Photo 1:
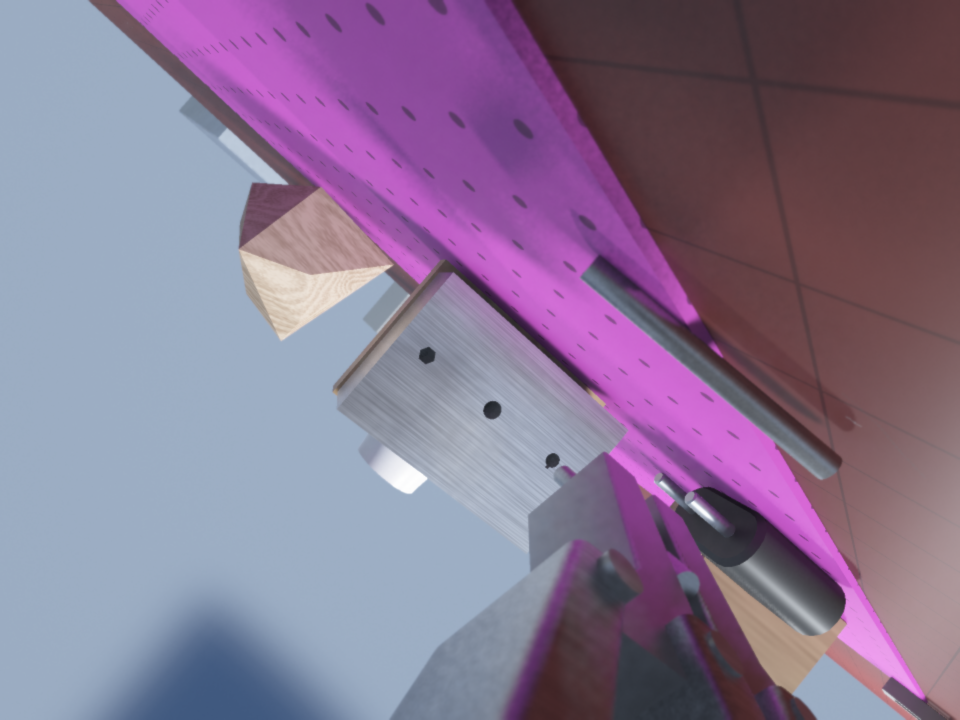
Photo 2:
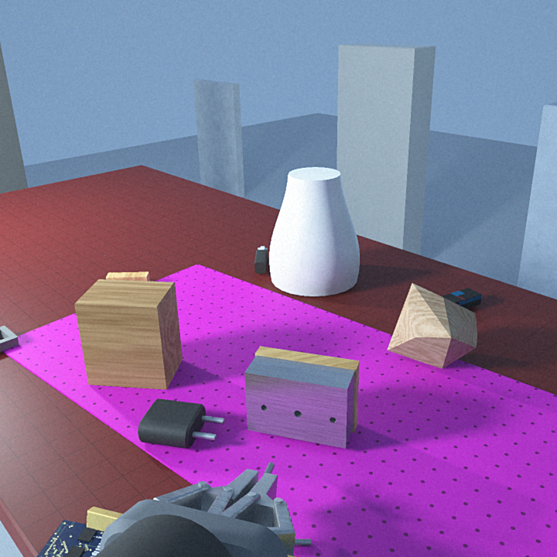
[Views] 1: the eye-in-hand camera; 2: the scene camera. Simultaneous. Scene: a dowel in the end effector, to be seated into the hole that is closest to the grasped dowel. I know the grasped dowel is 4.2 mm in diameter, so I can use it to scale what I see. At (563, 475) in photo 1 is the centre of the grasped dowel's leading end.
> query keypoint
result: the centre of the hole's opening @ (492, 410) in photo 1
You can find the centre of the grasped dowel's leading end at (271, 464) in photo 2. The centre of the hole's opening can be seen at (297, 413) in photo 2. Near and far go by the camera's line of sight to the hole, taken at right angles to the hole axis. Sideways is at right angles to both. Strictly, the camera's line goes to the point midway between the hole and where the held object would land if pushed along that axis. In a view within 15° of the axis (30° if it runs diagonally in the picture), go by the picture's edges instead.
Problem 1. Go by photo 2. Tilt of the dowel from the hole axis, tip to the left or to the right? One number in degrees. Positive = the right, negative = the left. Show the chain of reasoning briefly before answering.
Tip at (271, 464)
10 mm back along its center line: (266, 475)
If it were straight, that would be at (266, 475)
The difference has a component of 0.0 px to the right
At about 1.64 px/mm, that's 0.0 / 1.64 = 0.0 mm
Its back end leans asin(0.0 / 10) = 0° that way
=> 0
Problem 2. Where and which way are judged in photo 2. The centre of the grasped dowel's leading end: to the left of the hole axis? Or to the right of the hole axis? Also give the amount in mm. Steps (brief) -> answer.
Tip at (271, 464), hole at (297, 413)
Gap along the axis ≈ 55.7 mm
Pushed straight in, it lands at (296, 413)
Its miss has a component of 1.0 px to the left
Scale that way ≈ 1.43 px/mm
Offset = 1.0 / 1.43 = 0.7 mm
=> 0.7 mm left
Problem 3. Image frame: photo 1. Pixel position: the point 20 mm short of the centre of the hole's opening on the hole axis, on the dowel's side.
(511, 427)
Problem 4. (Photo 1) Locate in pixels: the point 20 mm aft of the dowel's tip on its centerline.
(607, 515)
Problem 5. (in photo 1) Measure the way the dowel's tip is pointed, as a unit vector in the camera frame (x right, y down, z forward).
[-0.23, -0.14, 0.96]
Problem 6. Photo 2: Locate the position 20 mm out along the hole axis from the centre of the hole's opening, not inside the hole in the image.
(289, 431)
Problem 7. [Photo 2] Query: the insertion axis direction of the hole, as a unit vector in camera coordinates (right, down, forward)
[0.31, -0.39, 0.86]
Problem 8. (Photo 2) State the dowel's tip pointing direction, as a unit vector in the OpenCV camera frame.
[0.31, -0.40, 0.86]
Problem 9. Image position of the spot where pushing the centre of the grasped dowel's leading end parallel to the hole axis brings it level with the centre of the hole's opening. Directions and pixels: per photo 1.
(493, 411)
